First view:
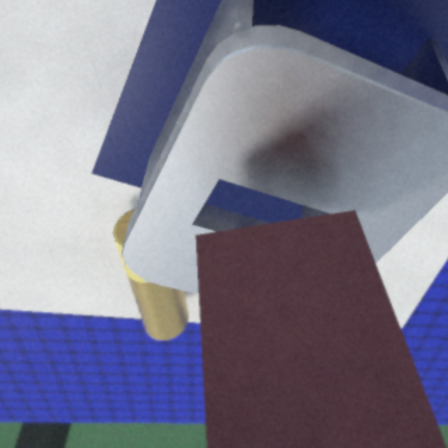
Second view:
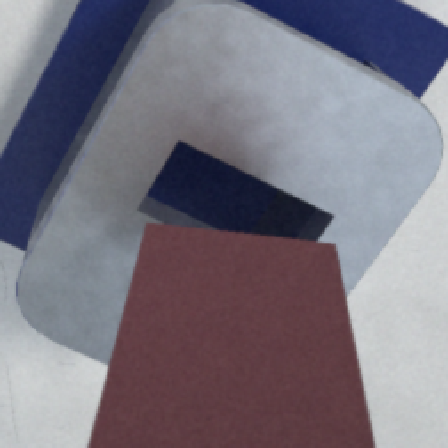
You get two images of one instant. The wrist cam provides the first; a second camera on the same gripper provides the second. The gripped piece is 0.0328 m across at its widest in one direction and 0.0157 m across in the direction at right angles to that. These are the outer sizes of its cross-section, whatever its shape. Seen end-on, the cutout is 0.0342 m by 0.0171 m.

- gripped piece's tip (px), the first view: [278, 246]
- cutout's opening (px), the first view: [273, 223]
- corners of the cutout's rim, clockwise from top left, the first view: [219, 178], [354, 221], [319, 260], [191, 224]
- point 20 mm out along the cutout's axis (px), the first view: [274, 301]
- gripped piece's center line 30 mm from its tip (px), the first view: [308, 392]
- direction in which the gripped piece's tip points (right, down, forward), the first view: [-0.19, -0.59, 0.78]
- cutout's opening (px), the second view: [235, 213]
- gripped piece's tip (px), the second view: [236, 270]
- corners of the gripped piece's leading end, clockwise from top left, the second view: [146, 222], [335, 243], [327, 318], [145, 294]
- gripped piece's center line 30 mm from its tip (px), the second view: [231, 414]
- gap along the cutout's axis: 10.4 mm
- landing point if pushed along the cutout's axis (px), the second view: [228, 236]
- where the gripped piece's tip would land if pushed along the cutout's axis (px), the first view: [277, 208]
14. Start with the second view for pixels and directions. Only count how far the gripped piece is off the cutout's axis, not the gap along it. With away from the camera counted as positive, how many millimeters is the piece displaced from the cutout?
4.7 mm
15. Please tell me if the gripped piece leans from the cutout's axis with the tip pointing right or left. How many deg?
right, 9°
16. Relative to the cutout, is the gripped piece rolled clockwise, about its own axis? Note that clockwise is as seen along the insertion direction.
no
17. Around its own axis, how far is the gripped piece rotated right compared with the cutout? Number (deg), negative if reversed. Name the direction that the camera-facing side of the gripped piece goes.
-27
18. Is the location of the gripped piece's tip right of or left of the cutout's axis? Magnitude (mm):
left, 2.3 mm
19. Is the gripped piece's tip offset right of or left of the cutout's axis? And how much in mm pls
left, 2.3 mm
